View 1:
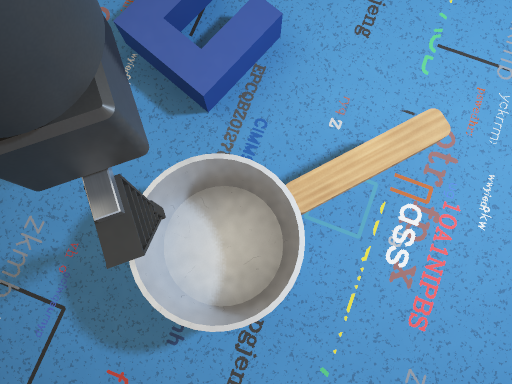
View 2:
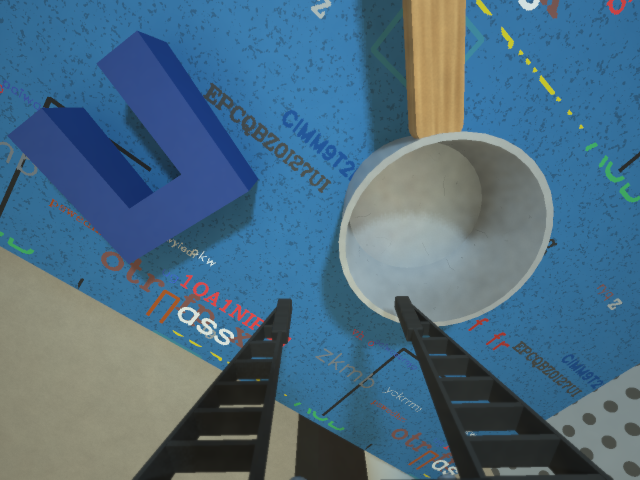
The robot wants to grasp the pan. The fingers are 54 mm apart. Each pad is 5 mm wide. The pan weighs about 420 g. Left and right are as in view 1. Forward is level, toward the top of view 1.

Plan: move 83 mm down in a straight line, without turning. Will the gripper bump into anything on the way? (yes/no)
yes
